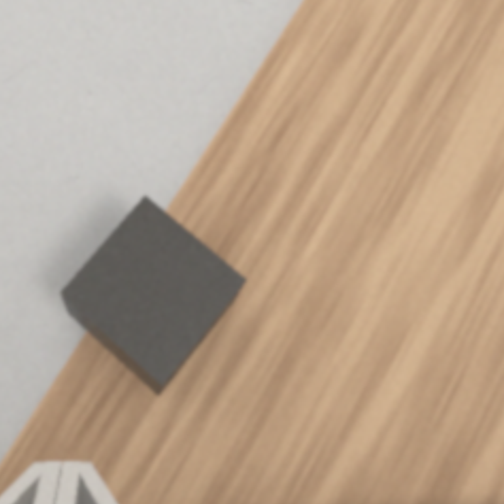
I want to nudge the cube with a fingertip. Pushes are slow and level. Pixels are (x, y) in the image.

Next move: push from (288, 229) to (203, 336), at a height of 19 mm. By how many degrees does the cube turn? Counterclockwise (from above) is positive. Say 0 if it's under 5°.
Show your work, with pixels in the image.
In the image, it goes mostly down.
The center of mass is at (152, 297).
The push's line passes right of the center of mass.
Pushing down, right of the center of mass, turns it clockwise.
Answer: -48
